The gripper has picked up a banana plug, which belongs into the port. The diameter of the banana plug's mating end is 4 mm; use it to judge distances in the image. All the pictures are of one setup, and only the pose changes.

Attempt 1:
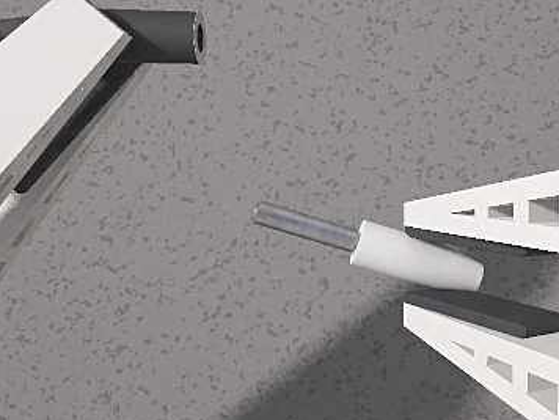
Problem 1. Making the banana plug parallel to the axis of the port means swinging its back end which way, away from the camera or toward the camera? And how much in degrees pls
toward, 5.3°
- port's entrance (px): x=200, y=38
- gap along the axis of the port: 8.6 mm

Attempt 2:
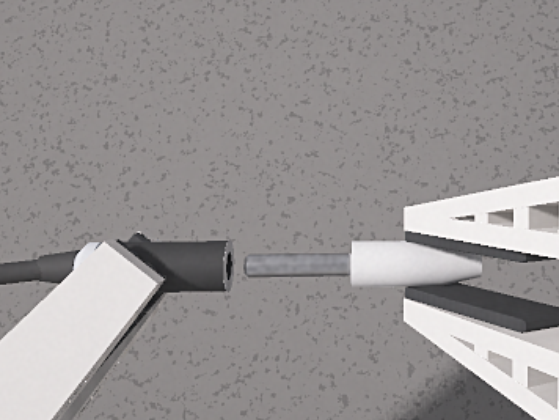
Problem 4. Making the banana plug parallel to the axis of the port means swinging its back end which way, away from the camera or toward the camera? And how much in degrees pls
0.0°
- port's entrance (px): x=228, y=265
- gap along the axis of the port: 2.7 mm

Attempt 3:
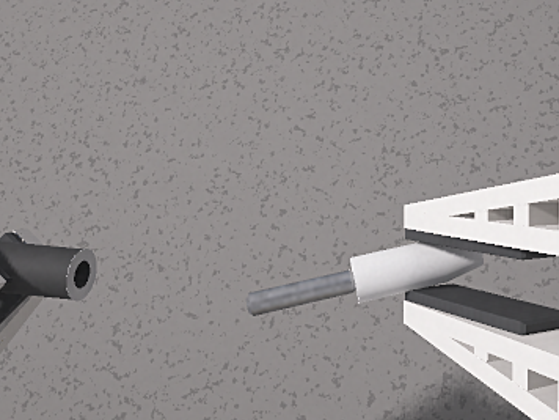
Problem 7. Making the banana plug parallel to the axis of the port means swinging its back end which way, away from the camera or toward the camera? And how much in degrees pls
toward, 10.6°
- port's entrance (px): x=81, y=274
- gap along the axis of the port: 28.6 mm

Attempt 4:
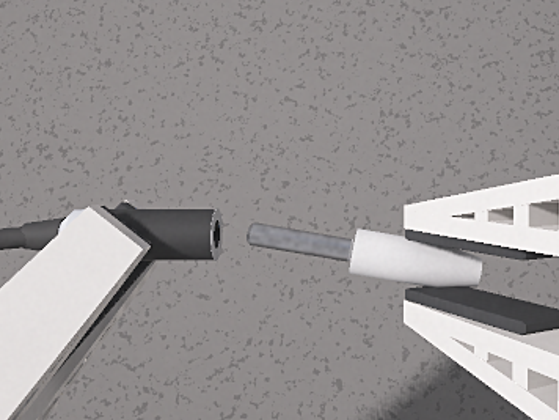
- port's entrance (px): x=216, y=234
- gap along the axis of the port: 4.9 mm
